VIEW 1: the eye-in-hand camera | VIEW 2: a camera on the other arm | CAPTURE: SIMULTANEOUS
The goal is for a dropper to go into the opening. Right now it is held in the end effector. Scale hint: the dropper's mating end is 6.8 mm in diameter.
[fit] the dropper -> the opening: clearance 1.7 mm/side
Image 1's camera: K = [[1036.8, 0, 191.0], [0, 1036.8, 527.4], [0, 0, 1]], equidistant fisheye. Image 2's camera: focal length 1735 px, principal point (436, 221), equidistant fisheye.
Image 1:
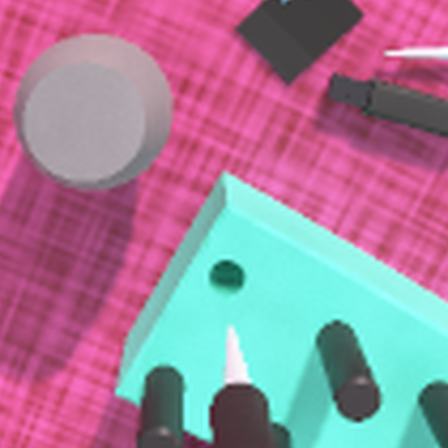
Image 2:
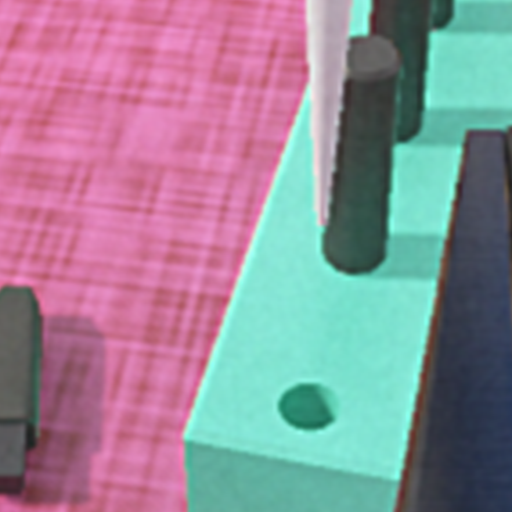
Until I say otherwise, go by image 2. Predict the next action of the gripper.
It's lined up and straight, so push it straight in.
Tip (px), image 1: (230, 329)
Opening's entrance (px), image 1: (226, 278)
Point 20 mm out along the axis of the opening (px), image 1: (228, 299)
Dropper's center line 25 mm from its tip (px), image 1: (234, 367)
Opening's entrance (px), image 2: (309, 406)
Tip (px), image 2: (321, 223)
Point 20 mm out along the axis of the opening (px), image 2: (312, 323)
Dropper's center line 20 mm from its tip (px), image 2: (325, 117)
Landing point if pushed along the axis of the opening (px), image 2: (315, 405)
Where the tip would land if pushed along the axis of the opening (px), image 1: (226, 281)

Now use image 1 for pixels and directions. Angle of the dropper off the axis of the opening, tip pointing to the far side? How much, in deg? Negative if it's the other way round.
0

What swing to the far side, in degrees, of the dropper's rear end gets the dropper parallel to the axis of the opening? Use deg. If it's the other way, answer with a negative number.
0
